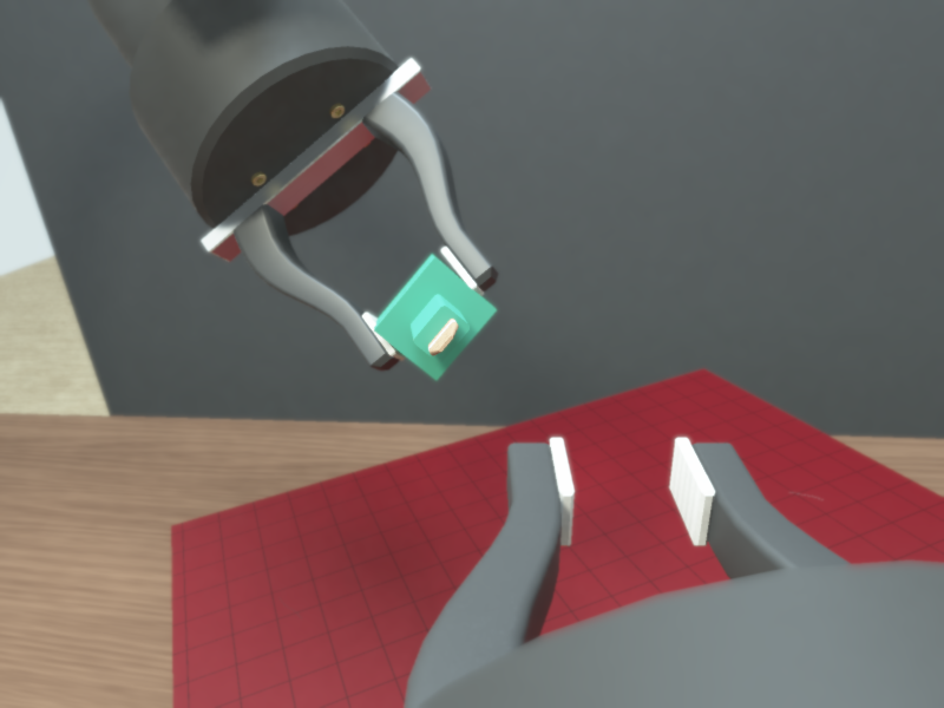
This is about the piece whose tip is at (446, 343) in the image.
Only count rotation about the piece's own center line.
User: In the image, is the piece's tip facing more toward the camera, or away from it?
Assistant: toward

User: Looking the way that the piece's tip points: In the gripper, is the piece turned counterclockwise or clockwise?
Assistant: clockwise

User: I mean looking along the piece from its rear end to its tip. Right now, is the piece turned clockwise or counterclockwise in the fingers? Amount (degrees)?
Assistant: clockwise, 10°
